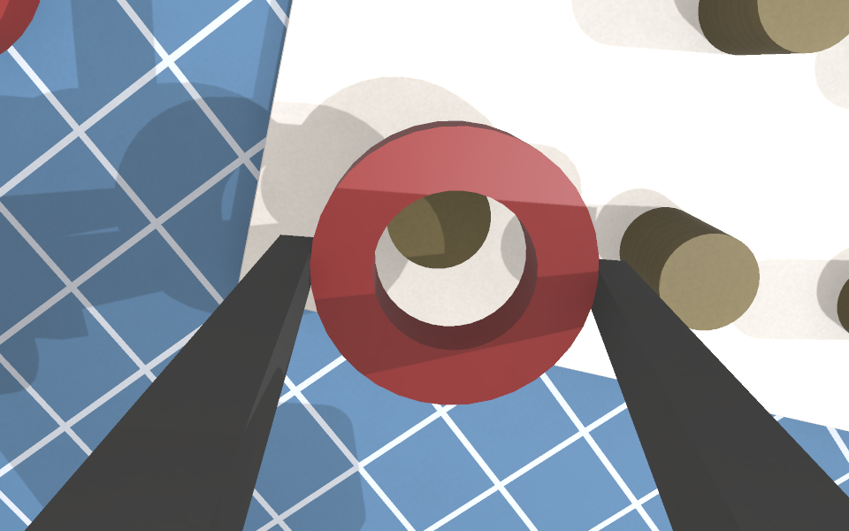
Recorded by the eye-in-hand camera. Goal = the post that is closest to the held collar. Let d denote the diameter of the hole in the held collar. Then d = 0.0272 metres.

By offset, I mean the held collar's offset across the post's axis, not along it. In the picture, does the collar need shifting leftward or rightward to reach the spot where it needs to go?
It needs shifting leftward.

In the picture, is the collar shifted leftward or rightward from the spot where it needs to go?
It's shifted rightward.

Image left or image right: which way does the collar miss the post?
Image right

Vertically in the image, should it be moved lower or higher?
Higher

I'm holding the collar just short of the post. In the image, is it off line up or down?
down
